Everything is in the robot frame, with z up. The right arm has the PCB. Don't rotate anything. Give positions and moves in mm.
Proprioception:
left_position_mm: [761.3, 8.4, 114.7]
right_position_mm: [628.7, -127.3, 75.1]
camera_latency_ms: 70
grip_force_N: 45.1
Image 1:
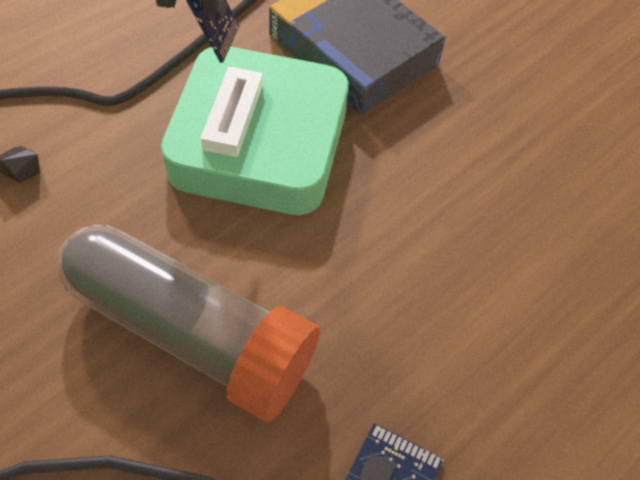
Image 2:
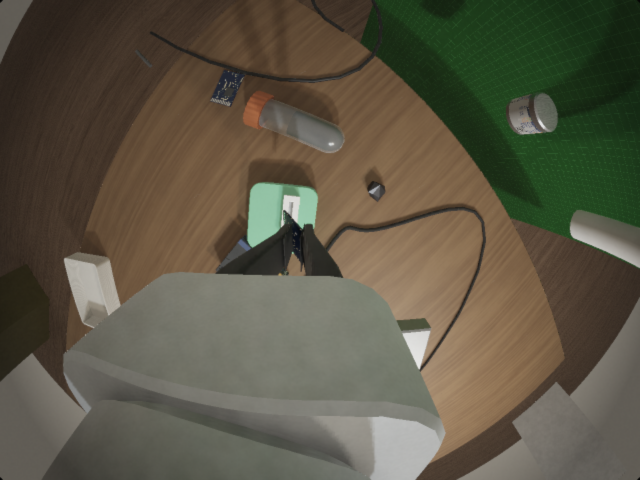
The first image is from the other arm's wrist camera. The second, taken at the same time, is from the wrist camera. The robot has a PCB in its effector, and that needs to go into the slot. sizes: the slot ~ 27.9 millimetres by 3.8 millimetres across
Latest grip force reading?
45.1 N
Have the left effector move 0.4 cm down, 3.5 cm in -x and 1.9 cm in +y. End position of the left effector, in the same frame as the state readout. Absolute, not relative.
[726.3, 27.4, 110.7]
